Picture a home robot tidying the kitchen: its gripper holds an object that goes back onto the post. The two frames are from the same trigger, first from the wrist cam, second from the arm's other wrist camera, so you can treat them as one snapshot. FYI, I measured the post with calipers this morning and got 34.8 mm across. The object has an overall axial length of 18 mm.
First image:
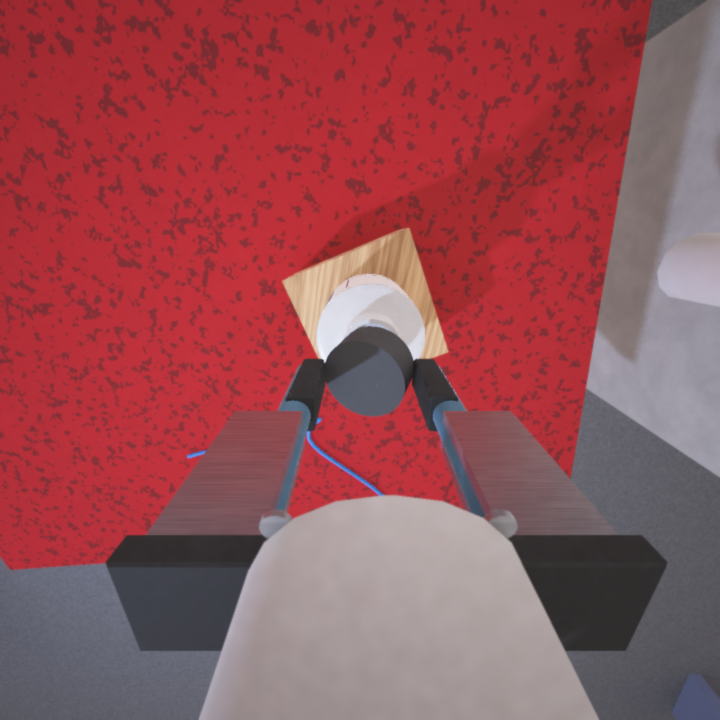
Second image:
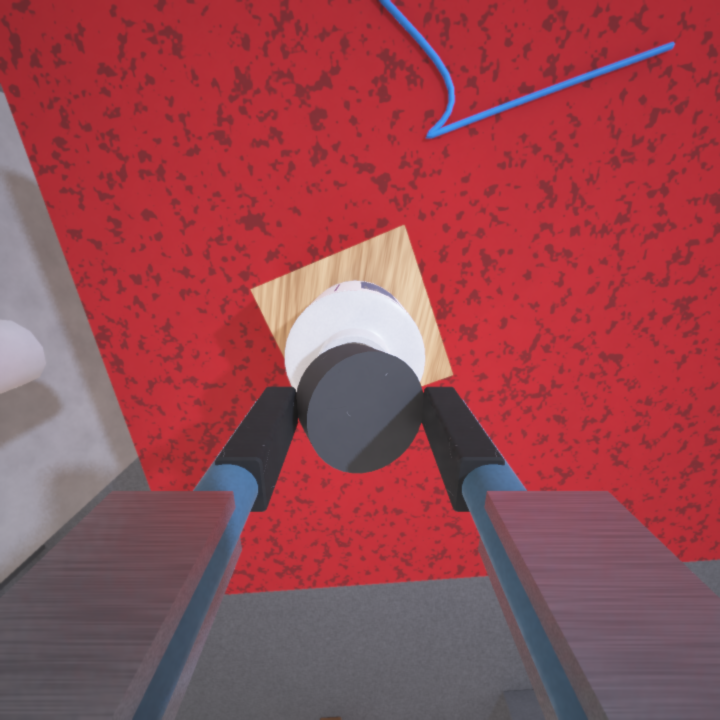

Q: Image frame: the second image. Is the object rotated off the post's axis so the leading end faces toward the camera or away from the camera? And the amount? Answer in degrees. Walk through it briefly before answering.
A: Leading end at (349, 397)
10 mm back along its center line: (359, 405)
If it were straight, that would be at (348, 410)
The difference has a component of 3.8 px toward the camera
At about 2.7 px/mm, that's 3.8 / 2.7 = 1.4 mm
Its rear end leans asin(1.4 / 10) = 8° that way, so its leading end points away from the camera
Answer: Away, 8°
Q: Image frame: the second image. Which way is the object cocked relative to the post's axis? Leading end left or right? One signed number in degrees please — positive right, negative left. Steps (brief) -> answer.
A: Leading end at (349, 397)
10 mm back along its center line: (359, 405)
If it were straight, that would be at (348, 410)
The difference has a component of 10.7 px right
At about 2.99 px/mm, that's 10.7 / 2.99 = 3.6 mm
Its rear end leans asin(3.6 / 10) = 21° that way, so its leading end points left
Answer: -21
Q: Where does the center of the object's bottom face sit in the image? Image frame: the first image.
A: (375, 362)
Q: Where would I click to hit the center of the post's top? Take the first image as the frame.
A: (371, 347)
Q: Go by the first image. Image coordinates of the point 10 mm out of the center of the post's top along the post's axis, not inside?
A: (372, 353)
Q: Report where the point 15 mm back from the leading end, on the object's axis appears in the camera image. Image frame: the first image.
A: (365, 377)
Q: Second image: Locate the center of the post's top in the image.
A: (354, 373)
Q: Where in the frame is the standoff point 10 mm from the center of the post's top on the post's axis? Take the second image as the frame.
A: (353, 382)
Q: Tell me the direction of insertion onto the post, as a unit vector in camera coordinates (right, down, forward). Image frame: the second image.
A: [0.00, -0.31, 0.95]
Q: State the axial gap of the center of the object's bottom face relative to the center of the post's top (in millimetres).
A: 23.9 mm
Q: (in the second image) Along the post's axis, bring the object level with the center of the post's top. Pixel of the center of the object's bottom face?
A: (351, 373)
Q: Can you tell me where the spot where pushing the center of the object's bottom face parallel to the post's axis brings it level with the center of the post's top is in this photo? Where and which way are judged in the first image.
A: (373, 347)
